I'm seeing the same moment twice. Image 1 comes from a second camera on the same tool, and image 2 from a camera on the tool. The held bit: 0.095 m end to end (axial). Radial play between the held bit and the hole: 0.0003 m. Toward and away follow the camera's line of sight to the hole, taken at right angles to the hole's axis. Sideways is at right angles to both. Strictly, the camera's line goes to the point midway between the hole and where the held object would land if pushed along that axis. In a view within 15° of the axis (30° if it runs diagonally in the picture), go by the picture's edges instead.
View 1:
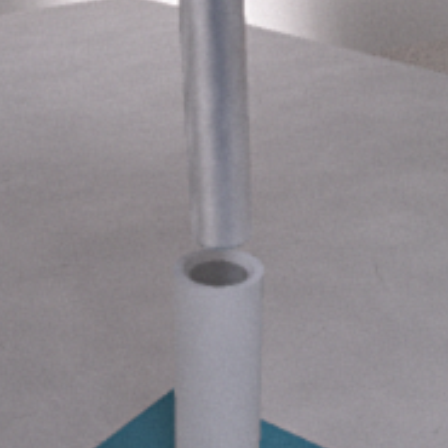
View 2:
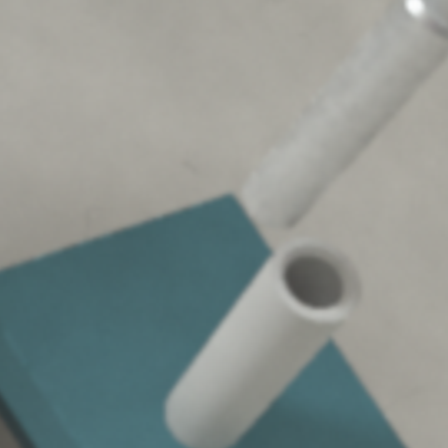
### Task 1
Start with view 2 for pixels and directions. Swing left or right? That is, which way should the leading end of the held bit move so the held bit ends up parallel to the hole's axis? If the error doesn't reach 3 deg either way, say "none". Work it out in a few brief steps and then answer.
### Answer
Leading end at [269, 205]
30 mm back along its center line: [383, 72]
If it were straight, that would be at [362, 69]
The difference has a component of 17.9 px right
At about 8.94 px/mm, that's 17.9 / 8.94 = 2.0 mm
Its tail end leans asin(2.0 / 30) = 4° that way, so its leading end points left
So: right
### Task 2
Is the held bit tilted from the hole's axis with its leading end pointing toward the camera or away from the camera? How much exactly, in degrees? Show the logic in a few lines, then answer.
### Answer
If it were straight, the held bit would be seen about 40° from end-on
It's seen about 43° from end-on
Its tail end leans 43 - 40 = 3° away from the camera, so its leading end points toward the camera
So: toward, 3 deg
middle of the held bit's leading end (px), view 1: [222, 240]
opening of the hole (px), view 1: [218, 268]
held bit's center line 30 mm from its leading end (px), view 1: [212, 25]
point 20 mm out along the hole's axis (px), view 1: [219, 148]
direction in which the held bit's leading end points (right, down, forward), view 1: [0.05, 0.95, 0.29]
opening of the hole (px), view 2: [317, 279]
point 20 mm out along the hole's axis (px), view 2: [375, 207]
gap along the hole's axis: 10.6 mm
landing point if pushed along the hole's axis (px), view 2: [243, 244]
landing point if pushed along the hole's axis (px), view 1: [222, 306]
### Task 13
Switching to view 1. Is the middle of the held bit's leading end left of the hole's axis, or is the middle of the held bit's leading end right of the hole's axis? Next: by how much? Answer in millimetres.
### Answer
right, 0.6 mm
